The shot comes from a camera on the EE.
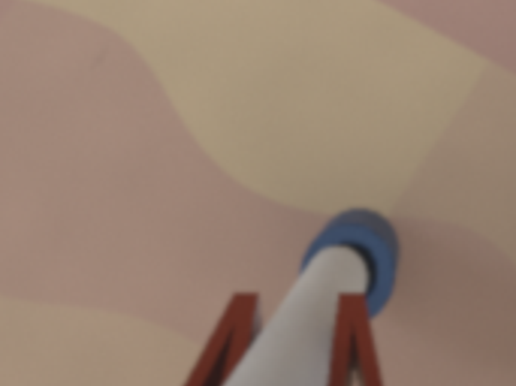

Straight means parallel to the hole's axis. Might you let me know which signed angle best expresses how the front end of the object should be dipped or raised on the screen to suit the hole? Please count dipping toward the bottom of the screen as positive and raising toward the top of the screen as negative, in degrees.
+2°

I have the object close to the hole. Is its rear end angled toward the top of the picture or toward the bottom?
Bottom

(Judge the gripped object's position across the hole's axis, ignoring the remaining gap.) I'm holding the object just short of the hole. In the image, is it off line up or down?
up

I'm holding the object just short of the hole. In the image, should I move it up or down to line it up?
down

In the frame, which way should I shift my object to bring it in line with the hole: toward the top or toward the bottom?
bottom
